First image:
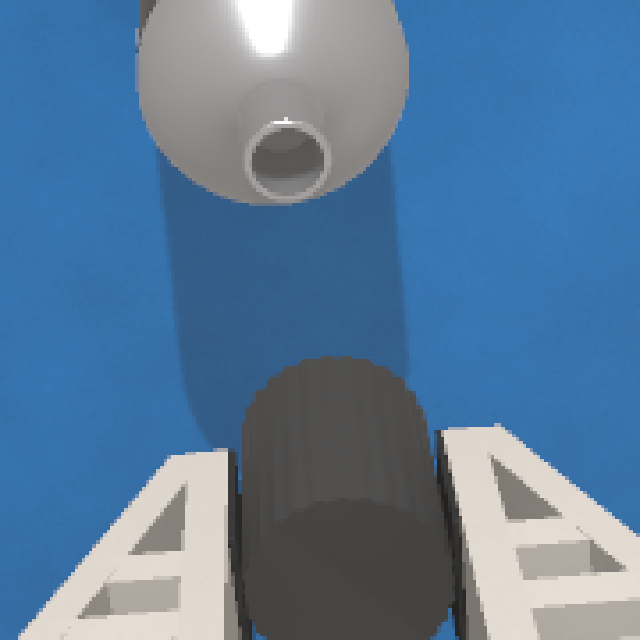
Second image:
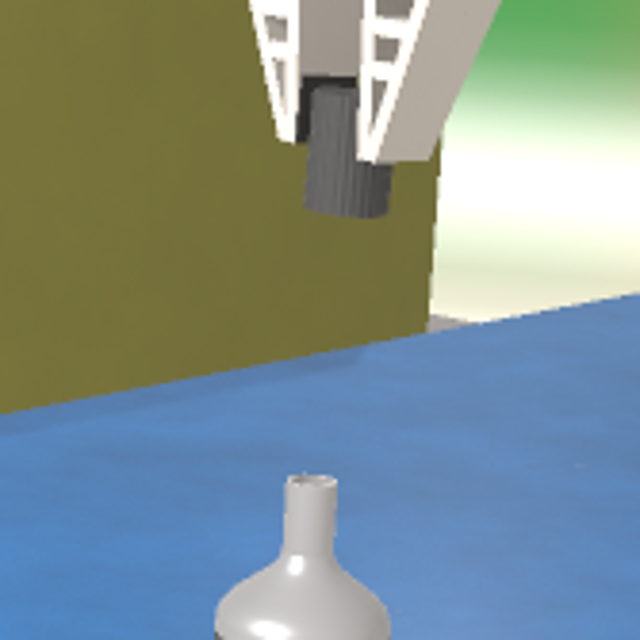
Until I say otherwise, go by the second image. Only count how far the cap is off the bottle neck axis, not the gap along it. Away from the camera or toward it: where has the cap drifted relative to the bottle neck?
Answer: Away from it

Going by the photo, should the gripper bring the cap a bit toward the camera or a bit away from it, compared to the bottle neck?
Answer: A bit toward the camera, 3.4 mm.

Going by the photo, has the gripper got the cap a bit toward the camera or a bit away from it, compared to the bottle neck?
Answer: A bit away from the camera, 3.4 mm.

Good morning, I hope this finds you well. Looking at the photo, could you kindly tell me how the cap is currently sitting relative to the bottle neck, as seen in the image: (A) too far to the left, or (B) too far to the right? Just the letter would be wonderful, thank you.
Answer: B

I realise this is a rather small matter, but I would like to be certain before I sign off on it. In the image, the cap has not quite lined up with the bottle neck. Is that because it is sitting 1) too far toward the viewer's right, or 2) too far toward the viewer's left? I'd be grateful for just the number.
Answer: 1
